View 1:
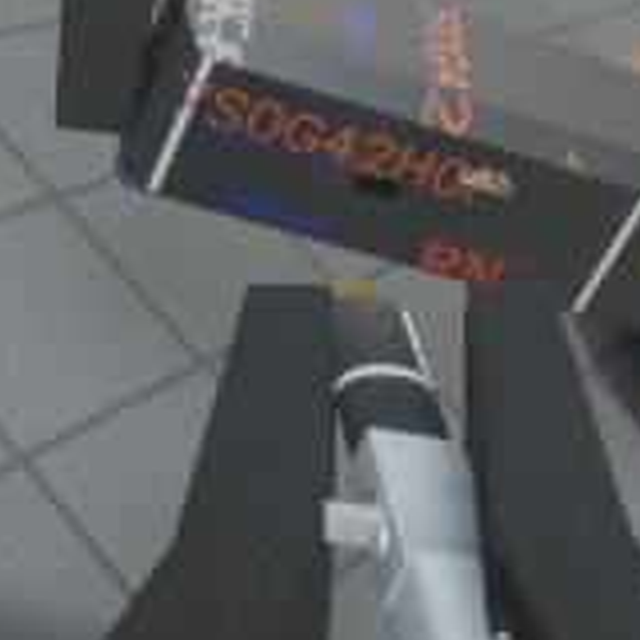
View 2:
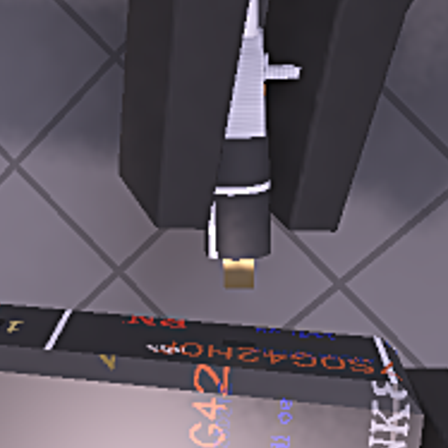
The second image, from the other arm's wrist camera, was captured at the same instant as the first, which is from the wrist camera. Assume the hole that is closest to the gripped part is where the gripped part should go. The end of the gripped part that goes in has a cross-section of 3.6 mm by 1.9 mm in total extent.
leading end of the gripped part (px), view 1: (351, 286)
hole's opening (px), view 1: (375, 186)
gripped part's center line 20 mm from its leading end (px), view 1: (405, 461)
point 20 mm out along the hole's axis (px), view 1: (389, 365)
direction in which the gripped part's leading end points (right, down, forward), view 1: [-0.23, -0.40, 0.88]
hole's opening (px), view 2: (238, 344)
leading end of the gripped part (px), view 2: (239, 285)
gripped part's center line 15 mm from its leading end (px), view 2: (235, 172)
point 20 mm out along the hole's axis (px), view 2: (251, 180)
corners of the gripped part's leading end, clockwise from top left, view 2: (224, 282), (254, 282), (254, 288), (224, 289)
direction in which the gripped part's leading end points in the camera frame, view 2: [0.10, 0.93, 0.35]
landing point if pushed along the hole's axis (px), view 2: (236, 325)
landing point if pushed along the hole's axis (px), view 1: (349, 243)
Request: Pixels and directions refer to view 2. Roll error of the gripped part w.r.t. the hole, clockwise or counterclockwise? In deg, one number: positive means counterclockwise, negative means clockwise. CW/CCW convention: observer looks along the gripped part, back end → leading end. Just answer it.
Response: 0.2
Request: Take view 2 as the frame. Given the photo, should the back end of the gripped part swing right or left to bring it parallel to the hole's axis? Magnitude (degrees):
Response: right, 5.7°
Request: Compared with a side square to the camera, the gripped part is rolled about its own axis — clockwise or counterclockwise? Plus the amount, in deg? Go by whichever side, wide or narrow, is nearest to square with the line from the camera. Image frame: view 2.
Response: Unclear from this view: somewhere between 24.0° clockwise and 14.0° counterclockwise. A closer look or another angle would help.
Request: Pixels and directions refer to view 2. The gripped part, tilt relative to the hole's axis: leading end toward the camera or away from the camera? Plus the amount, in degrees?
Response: away, 8.4°
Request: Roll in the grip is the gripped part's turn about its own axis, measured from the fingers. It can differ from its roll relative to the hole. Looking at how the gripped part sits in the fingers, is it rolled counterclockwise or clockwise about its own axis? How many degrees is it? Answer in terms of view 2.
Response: clockwise, 22.3°
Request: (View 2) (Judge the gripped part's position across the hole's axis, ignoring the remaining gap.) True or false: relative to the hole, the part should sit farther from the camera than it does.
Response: False
